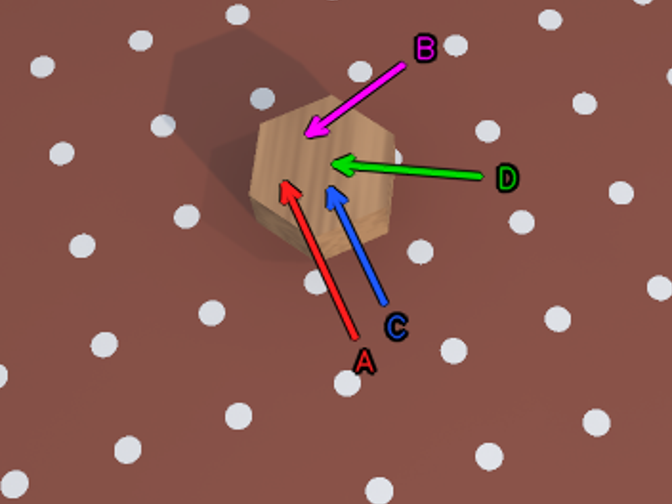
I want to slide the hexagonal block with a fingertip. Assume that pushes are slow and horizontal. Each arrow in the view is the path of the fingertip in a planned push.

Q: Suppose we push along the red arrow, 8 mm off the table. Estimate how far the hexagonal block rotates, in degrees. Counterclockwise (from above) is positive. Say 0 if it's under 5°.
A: -27
